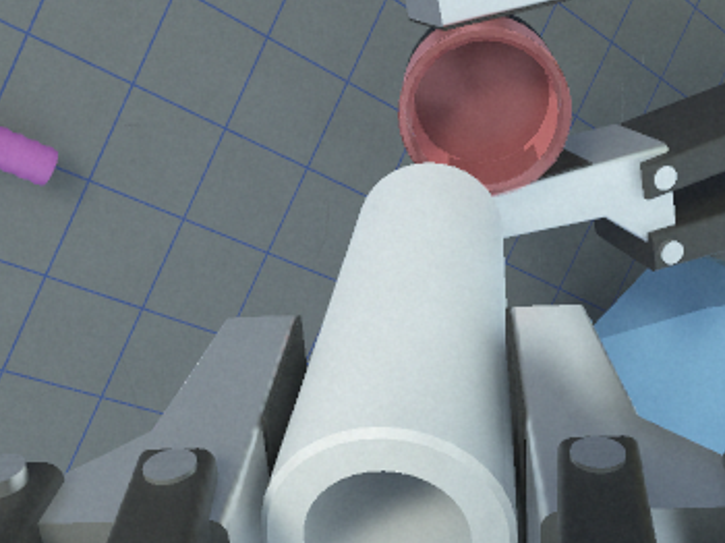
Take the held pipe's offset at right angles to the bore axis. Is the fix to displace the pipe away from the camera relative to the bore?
No
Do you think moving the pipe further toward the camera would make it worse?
No
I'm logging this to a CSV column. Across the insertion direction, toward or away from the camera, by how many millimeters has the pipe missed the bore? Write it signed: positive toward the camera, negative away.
-17.8
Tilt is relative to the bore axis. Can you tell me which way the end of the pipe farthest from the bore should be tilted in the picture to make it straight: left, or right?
Right
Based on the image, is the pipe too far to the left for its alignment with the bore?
Yes
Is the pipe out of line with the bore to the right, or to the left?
left
